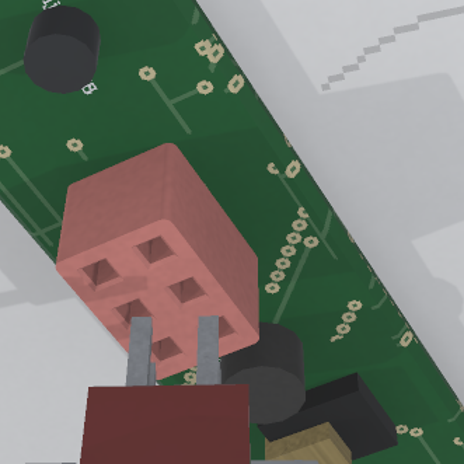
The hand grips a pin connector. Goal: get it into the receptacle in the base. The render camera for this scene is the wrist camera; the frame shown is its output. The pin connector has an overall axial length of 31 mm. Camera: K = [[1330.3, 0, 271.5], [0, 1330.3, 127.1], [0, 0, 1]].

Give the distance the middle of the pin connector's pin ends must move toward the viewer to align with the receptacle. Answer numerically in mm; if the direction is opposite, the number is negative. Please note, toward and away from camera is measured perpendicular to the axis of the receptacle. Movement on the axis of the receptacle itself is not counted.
0.9
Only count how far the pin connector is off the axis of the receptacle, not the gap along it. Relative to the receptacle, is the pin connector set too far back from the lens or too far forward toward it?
Too far back from the lens, 0.9 mm.
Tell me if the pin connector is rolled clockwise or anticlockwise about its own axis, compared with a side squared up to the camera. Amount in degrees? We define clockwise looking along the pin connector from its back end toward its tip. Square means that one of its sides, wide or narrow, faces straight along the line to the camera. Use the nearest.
Anticlockwise, 4 degrees
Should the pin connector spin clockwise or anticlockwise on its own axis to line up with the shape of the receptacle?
Anticlockwise
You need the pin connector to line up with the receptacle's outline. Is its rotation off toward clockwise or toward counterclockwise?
It's off toward clockwise.
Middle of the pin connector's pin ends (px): [178, 368]
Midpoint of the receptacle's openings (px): [159, 303]
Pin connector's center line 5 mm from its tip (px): [176, 418]
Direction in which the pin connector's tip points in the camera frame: [-0.02, -0.61, 0.79]
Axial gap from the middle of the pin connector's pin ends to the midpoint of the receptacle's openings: 6.1 mm
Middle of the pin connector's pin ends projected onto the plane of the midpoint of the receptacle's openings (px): [181, 313]
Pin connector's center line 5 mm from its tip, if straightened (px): [176, 418]
